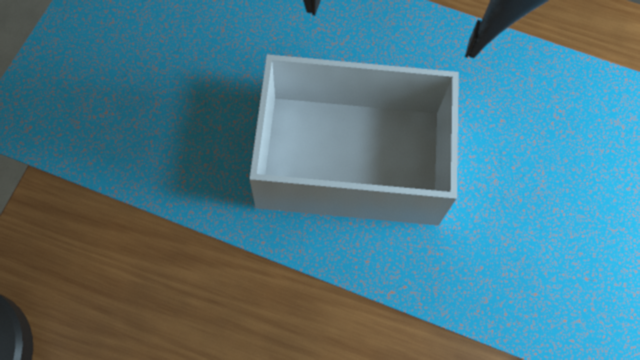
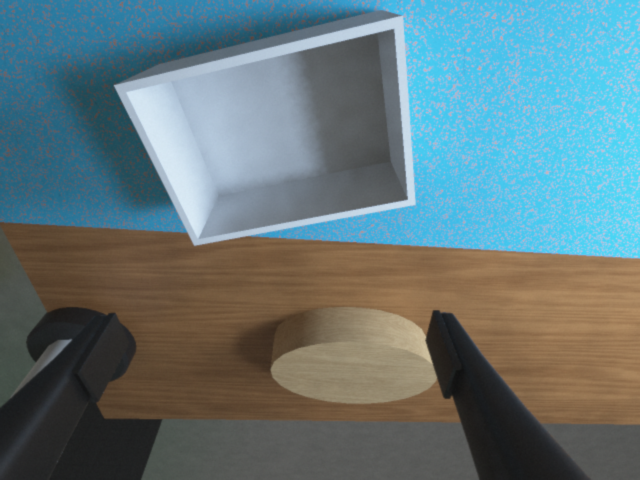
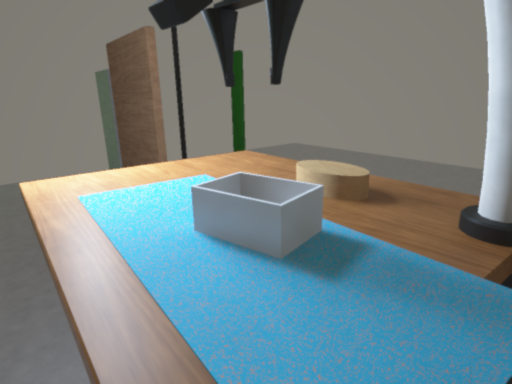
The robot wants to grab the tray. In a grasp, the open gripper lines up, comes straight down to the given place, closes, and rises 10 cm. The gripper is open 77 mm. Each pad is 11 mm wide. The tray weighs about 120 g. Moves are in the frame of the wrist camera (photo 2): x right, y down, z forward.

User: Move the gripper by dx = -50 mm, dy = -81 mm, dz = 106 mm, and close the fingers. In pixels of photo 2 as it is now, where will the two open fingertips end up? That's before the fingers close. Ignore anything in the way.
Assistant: (138, 132) and (279, 132)

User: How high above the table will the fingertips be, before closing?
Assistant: 42 mm

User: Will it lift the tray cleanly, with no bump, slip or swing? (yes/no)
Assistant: yes
